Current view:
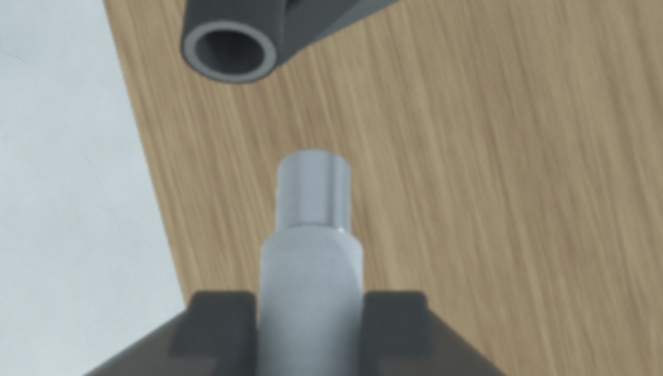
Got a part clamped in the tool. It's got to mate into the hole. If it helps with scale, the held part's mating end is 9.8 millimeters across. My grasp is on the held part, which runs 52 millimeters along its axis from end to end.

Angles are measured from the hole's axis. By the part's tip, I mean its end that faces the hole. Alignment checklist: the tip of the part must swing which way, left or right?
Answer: right
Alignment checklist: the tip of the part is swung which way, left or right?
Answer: left
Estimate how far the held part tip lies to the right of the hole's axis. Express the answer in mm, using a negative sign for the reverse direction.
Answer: 13.1
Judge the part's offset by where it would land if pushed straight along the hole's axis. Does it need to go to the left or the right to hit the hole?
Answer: left
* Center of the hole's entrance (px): (229, 52)
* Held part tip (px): (314, 162)
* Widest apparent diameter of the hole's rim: 72 px
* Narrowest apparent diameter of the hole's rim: 46 px
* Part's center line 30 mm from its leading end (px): (309, 364)
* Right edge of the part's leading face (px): (339, 163)
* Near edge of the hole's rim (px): (230, 28)
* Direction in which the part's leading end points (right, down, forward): [0.01, -0.88, 0.48]
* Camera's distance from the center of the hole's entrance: 16.8 cm
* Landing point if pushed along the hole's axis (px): (321, 57)
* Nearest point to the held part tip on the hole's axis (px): (217, 156)
